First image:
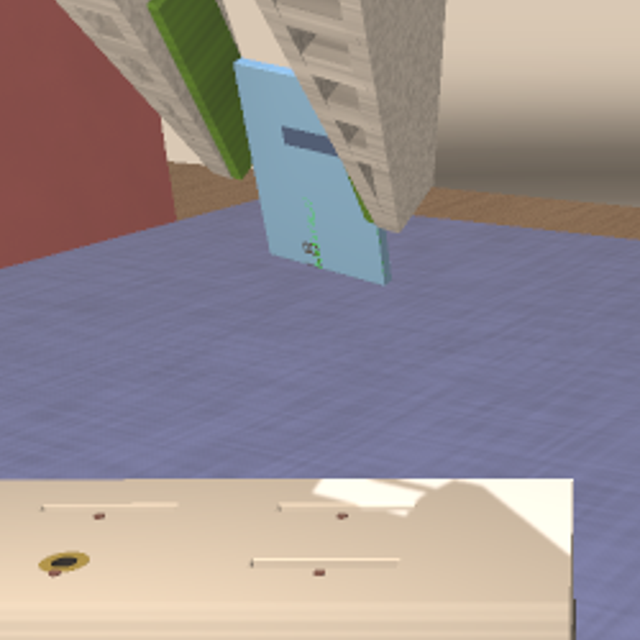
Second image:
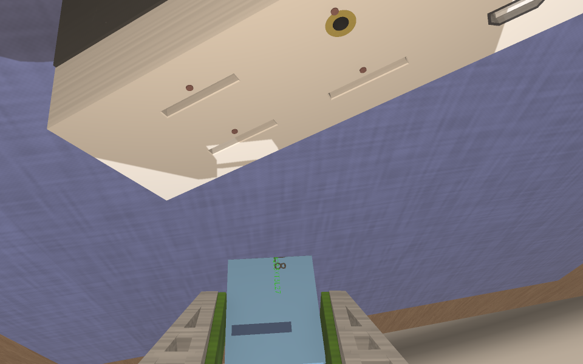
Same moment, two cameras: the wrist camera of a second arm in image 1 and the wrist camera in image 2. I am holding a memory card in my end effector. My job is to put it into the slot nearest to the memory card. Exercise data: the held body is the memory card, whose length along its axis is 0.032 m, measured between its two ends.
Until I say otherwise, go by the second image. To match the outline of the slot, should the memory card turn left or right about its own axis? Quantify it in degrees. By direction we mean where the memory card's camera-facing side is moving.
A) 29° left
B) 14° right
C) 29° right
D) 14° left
A
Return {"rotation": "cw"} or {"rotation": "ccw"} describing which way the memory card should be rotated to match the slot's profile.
{"rotation": "ccw"}
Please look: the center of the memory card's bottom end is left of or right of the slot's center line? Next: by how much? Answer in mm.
2.3 mm right
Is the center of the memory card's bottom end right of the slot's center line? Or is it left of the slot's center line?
Right
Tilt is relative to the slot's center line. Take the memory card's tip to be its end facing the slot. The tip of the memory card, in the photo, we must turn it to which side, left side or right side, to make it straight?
left
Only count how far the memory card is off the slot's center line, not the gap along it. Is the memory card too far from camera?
Yes
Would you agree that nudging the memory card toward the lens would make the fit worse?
No
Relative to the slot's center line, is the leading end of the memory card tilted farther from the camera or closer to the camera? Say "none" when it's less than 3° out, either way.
Farther
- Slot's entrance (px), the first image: [346, 507]
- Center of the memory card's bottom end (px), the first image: [330, 267]
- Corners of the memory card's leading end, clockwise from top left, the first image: [270, 254], [277, 249], [392, 281], [384, 286]
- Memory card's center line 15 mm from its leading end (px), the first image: [316, 181]
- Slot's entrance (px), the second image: [241, 138]
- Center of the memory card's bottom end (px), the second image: [270, 259]
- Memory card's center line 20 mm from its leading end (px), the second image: [273, 322]
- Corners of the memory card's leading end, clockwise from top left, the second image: [228, 259], [311, 254], [311, 259], [228, 263]
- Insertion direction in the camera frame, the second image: [-0.18, -0.83, 0.53]
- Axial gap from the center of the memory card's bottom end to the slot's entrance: 41.2 mm
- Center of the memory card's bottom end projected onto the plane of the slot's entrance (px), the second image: [250, 147]
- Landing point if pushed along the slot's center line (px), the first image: [352, 494]
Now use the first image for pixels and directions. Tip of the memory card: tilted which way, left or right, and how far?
3° to the right
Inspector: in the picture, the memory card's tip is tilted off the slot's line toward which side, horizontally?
Right
